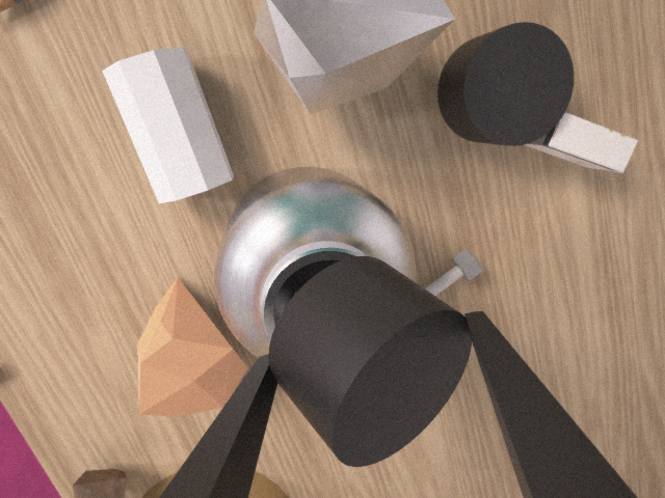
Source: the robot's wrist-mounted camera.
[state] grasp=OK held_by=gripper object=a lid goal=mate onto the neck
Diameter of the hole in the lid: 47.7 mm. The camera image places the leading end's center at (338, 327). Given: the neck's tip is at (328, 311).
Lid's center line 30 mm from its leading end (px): (403, 386)
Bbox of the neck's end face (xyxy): [264, 251, 389, 367]
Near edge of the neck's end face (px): (308, 254)
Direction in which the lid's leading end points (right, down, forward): [-0.58, -0.43, 0.69]
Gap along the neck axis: 16 mm
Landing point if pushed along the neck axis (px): (331, 307)
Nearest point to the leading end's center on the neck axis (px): (334, 332)

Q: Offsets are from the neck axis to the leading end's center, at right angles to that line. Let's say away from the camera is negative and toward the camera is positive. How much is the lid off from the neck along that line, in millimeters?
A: +1 mm

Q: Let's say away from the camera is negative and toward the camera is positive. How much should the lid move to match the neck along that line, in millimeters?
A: -1 mm

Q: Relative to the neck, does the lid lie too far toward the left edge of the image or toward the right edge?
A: It lies too far toward the right edge.

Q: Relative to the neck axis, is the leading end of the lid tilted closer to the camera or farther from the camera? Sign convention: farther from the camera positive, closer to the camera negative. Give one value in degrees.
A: -22

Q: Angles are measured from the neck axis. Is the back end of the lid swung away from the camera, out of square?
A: Yes

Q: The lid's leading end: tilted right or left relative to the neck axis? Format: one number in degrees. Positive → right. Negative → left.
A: -22
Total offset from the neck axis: 2 mm
